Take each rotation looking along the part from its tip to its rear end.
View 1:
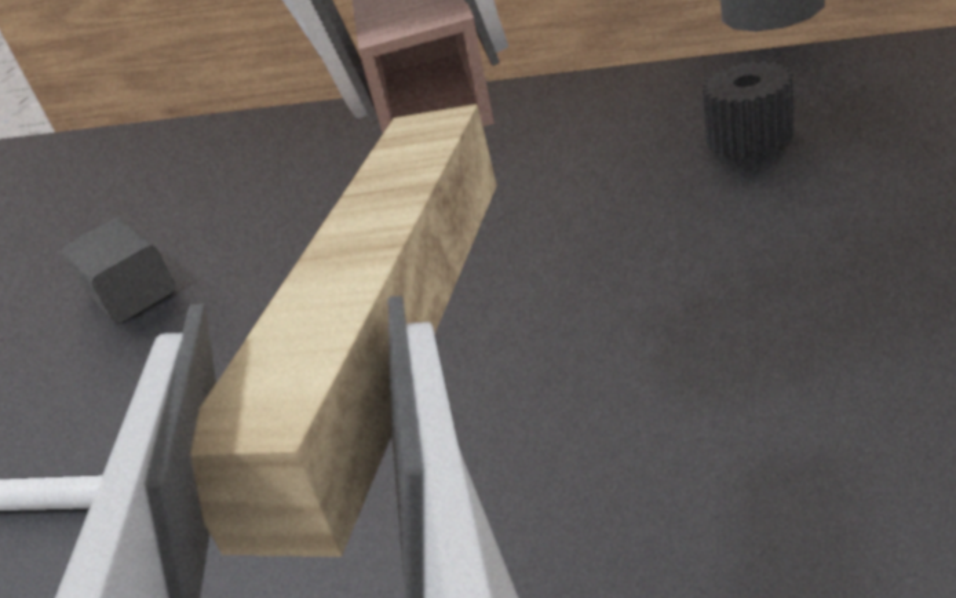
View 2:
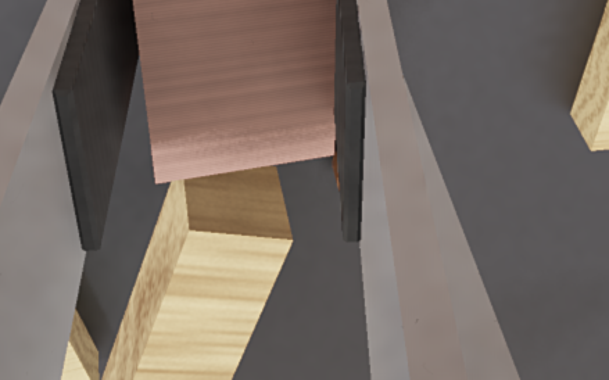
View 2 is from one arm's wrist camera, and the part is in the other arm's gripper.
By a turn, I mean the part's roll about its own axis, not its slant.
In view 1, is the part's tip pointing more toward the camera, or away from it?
Away

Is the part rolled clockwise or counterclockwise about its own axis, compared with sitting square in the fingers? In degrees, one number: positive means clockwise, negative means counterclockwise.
16

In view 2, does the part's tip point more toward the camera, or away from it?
Toward

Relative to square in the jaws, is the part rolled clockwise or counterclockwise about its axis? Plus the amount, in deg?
Clockwise, 16 deg
